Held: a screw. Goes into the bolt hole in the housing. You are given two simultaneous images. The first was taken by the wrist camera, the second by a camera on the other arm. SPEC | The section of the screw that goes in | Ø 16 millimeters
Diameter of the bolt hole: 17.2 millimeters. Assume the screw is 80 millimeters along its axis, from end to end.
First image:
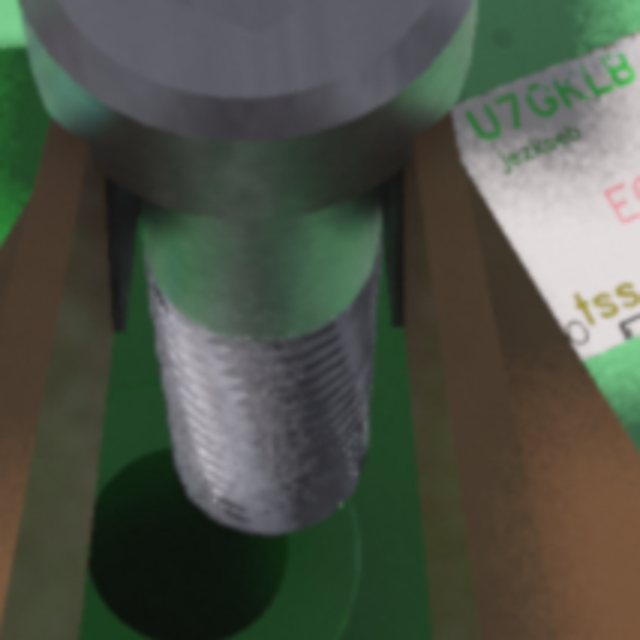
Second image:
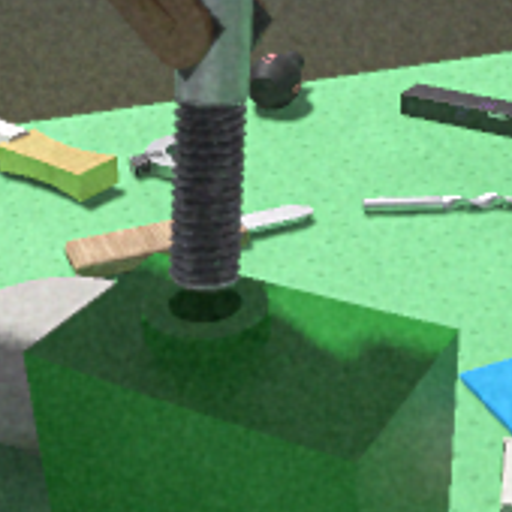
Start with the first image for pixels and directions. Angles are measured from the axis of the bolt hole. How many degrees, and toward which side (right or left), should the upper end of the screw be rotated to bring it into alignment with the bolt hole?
8° to the right
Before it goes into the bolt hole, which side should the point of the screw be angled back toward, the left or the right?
It should be angled back toward the left.
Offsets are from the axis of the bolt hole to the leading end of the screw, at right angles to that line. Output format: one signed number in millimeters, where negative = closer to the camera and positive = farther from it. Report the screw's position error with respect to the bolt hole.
6.7
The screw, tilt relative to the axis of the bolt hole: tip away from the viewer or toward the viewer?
away
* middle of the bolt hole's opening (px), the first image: [187, 544]
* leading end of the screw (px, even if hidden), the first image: [271, 444]
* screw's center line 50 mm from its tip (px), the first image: [258, 172]
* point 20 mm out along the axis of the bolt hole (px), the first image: [215, 465]
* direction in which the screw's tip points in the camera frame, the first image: [0.00, 0.49, 0.87]
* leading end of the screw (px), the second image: [204, 277]
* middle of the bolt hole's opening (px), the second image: [205, 303]
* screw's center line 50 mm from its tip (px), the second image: [212, 54]
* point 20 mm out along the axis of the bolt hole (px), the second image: [199, 226]
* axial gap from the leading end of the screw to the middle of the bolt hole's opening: 11.2 mm
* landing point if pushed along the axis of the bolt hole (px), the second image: [207, 320]
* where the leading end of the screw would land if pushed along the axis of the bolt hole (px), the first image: [253, 488]
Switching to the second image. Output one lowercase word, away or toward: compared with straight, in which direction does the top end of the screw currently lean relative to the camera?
away
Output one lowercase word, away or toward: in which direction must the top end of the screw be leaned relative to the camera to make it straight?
toward
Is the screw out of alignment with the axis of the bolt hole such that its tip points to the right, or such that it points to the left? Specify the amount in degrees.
left, 6 degrees
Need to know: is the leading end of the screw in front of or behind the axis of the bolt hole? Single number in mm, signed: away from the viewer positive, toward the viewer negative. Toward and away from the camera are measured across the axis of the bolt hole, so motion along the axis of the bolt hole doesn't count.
-7.6
